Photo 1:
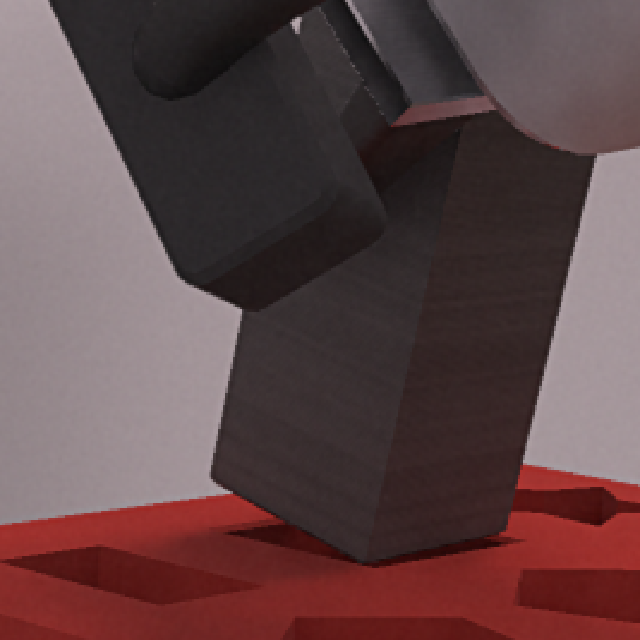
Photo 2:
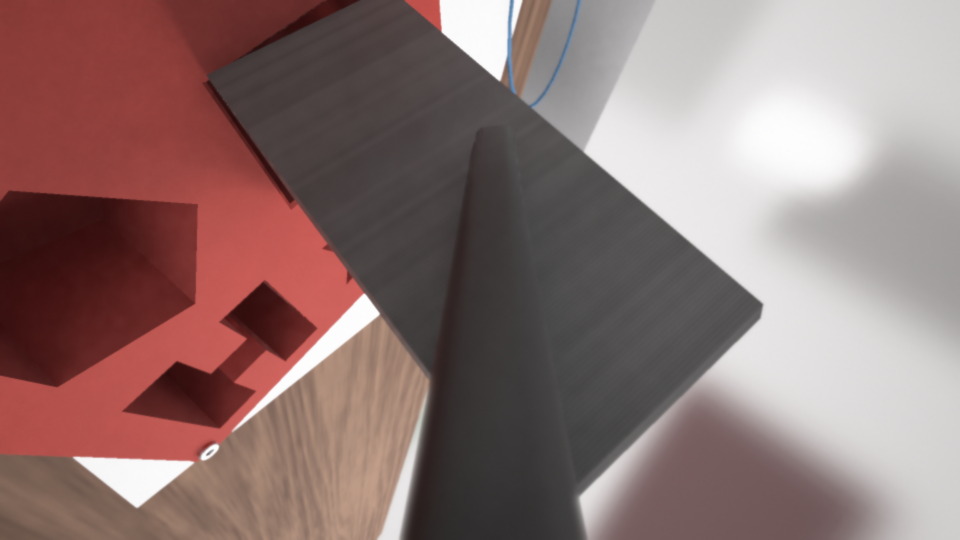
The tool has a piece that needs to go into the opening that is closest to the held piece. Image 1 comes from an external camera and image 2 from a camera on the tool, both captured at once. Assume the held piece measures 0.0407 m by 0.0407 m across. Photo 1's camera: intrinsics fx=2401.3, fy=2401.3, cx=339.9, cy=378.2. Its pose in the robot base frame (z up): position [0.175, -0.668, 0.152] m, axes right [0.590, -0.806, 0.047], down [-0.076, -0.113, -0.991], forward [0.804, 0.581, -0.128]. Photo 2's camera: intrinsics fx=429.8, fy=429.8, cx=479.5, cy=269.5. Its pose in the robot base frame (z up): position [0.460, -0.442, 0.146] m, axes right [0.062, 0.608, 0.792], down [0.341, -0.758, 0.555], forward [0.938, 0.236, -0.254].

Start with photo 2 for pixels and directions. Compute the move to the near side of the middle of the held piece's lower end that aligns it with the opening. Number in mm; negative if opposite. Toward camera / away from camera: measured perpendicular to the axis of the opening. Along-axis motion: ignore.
-3.0

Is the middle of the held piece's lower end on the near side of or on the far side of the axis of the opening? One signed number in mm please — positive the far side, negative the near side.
-3.0

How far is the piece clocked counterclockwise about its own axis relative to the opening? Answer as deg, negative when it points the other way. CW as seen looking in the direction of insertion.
+1.1

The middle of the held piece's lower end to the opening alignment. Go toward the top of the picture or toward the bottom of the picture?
Down

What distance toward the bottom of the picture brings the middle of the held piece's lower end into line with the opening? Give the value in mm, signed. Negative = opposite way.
+1.4

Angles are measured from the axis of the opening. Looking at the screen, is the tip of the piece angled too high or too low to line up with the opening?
Too high

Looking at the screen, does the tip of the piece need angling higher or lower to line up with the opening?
Lower

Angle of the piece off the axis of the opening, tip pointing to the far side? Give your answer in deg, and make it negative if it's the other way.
+7.8

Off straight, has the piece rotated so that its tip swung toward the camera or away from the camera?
Away from the camera

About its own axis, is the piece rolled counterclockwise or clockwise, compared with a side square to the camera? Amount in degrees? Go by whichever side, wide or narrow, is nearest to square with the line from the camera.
16.1° clockwise
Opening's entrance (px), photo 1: (366, 534)
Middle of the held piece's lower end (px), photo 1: (357, 510)
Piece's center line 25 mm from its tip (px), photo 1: (384, 387)
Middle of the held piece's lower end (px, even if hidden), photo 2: (333, 104)
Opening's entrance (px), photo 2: (323, 105)
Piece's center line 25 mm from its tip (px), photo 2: (390, 168)
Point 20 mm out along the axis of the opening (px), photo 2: (381, 143)
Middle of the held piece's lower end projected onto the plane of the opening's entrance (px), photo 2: (318, 95)
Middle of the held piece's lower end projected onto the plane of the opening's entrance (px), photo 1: (355, 536)

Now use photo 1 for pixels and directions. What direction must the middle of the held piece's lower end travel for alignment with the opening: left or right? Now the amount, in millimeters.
2.1 mm right

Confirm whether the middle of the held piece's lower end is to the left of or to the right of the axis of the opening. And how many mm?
2.1 mm left

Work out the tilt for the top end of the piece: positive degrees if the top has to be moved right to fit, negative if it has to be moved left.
-9.1°
